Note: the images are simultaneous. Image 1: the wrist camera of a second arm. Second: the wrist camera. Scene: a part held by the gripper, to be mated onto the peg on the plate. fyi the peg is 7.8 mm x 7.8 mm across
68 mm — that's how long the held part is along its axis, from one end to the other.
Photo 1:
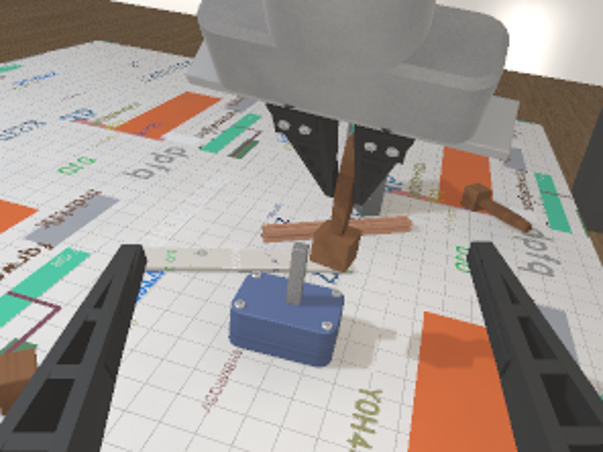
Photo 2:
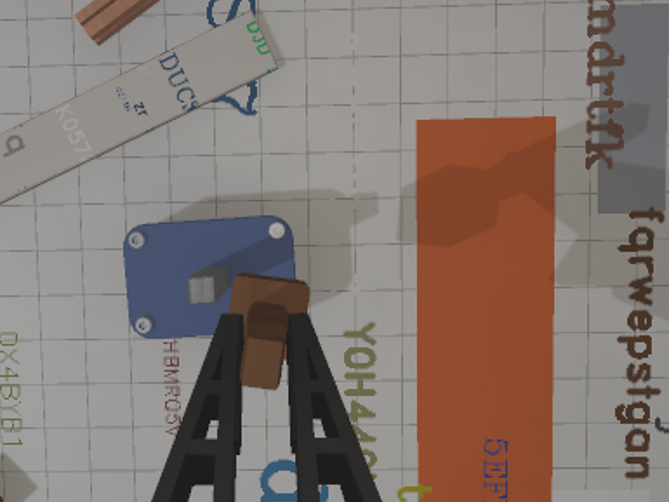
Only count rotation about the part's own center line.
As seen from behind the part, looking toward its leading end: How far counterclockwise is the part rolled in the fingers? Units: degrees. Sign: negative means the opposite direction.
-8

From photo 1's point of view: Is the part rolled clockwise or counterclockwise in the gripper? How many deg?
Clockwise, 8°

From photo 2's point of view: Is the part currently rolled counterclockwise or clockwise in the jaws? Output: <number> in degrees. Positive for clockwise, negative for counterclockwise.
+8
